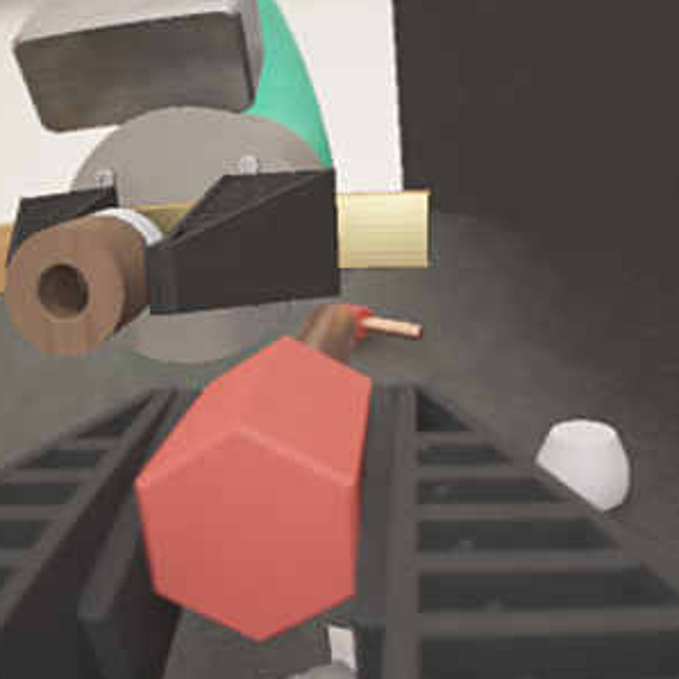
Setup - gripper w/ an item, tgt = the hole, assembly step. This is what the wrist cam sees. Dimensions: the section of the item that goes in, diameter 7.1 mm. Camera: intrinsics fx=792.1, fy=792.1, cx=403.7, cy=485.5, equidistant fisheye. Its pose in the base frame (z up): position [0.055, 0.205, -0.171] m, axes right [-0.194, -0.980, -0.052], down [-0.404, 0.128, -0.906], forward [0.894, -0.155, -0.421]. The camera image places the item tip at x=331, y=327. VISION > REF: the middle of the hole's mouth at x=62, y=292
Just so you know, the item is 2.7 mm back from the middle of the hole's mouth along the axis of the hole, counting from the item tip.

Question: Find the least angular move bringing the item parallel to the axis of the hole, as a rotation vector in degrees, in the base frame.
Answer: [0, -1, 0]
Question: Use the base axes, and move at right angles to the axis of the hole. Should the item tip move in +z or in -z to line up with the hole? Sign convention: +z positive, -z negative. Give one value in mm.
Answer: 8.3
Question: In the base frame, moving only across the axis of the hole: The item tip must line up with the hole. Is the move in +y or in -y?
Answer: +y
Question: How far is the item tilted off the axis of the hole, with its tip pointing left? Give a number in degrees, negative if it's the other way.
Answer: -0.3
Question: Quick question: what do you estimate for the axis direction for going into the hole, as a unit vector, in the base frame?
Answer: [0.98, -0.19, 0.01]
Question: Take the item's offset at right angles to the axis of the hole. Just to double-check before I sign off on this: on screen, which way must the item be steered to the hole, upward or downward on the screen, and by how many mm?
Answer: Upward, 6.2 mm
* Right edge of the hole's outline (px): x=87, y=291
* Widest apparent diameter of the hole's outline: 56 px
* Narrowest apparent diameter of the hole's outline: 50 px
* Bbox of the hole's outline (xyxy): [37, 265, 87, 320]
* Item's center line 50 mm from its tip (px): x=275, y=468
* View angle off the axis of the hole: 26.4 degrees
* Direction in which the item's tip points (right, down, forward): [0.00, -0.41, 0.91]
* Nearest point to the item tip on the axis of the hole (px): x=55, y=296
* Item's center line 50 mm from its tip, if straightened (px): x=279, y=476
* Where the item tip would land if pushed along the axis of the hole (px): x=333, y=322
